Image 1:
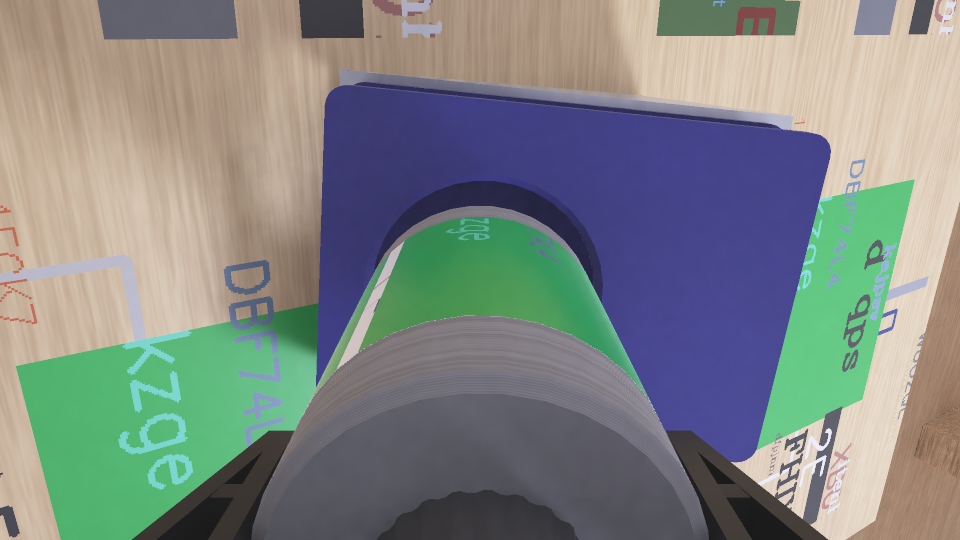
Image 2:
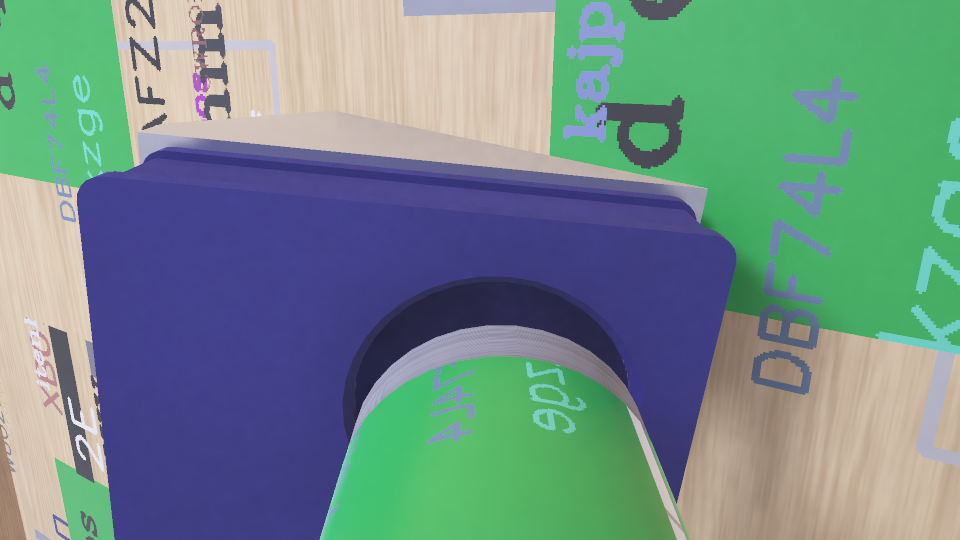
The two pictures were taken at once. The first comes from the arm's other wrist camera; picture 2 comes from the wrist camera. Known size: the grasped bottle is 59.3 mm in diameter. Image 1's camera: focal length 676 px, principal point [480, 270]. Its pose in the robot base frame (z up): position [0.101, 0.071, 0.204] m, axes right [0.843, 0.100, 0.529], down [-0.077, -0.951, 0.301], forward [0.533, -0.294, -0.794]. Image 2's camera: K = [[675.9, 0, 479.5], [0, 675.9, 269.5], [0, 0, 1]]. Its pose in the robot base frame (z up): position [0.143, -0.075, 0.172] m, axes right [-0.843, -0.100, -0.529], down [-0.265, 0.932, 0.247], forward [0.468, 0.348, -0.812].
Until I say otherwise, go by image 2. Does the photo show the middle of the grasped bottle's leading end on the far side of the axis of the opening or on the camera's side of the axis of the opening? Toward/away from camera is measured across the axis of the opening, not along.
Camera's side

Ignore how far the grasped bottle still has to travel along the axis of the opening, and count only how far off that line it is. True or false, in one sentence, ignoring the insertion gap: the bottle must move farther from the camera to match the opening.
True, it must move farther from the camera.

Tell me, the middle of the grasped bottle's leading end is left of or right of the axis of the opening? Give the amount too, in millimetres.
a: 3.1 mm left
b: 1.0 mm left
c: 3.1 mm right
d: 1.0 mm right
d

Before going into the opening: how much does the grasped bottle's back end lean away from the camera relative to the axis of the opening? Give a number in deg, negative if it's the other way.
0
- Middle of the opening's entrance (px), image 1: [483, 293]
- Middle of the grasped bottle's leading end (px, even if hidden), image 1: [479, 314]
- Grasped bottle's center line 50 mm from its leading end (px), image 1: [480, 407]
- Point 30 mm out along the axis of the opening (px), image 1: [484, 334]
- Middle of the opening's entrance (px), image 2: [492, 415]
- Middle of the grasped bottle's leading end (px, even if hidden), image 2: [498, 451]
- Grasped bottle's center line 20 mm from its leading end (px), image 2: [501, 519]
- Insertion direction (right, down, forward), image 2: [0.00, -0.35, 0.94]
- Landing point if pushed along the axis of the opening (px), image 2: [496, 412]
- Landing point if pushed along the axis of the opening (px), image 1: [479, 296]
